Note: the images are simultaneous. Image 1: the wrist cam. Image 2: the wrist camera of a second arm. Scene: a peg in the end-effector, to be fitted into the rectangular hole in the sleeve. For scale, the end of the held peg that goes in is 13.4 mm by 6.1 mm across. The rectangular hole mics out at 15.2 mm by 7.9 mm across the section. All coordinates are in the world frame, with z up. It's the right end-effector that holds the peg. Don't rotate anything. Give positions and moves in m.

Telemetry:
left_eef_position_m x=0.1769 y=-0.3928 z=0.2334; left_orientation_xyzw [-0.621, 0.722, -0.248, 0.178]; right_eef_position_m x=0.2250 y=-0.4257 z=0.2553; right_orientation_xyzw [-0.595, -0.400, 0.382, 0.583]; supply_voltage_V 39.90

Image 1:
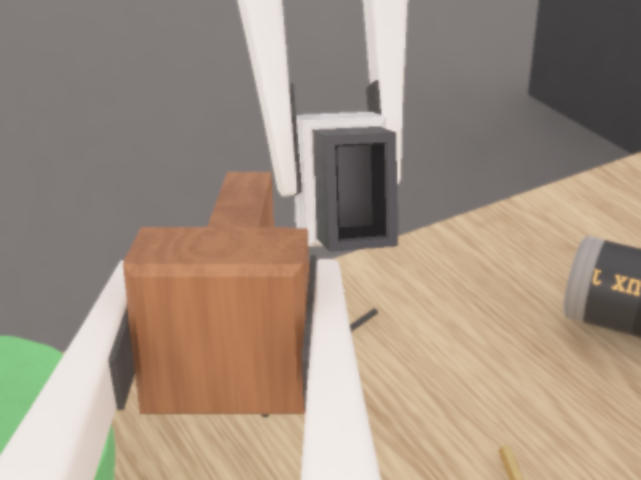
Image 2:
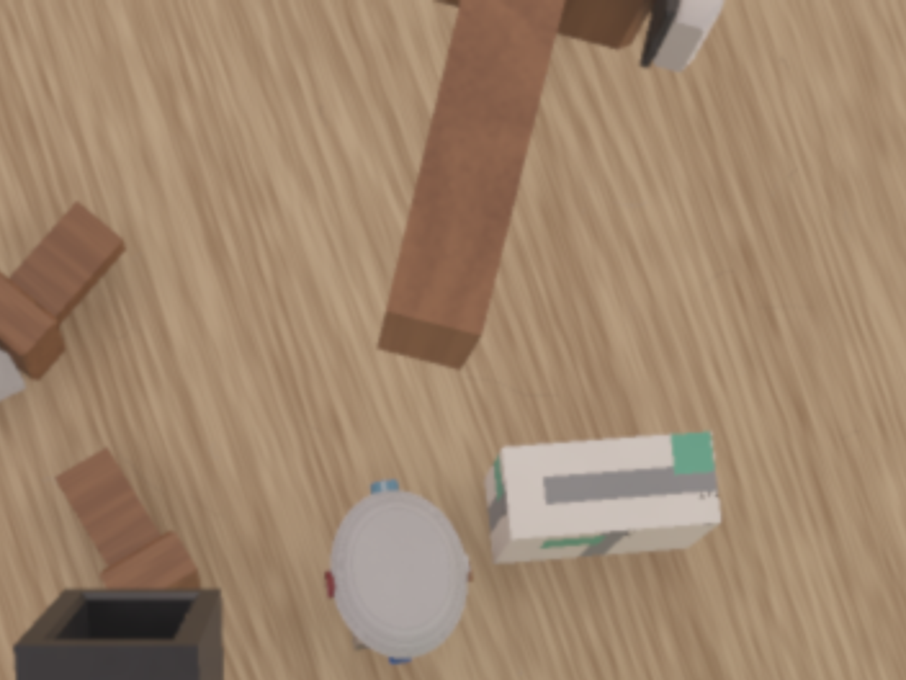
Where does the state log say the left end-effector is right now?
x=0.1769 y=-0.3928 z=0.2334
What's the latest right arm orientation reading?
[-0.595, -0.400, 0.382, 0.583]
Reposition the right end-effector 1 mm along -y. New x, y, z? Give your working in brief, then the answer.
Now at x=0.2250 y=-0.4257 z=0.2553
Move by x=0.0000 y=-0.0010 z=0.0000
x: 0.2250 + 0.0000 = 0.2250
y: -0.4257 - 0.0010 = -0.4267
z: 0.2553 + 0.0000 = 0.2553
=> x=0.2250 y=-0.4267 z=0.2553
